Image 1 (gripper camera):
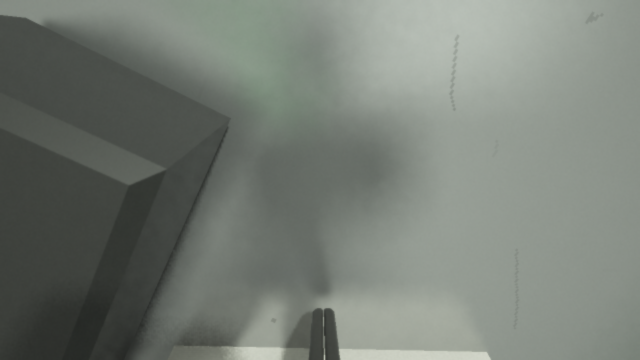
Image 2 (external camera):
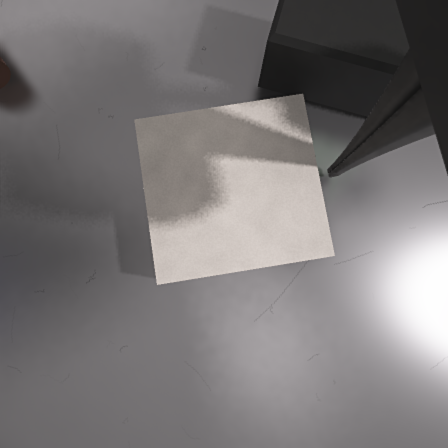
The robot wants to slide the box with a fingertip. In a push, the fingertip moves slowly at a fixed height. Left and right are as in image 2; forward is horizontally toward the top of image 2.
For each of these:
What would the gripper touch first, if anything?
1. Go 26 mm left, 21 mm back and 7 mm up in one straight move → The box
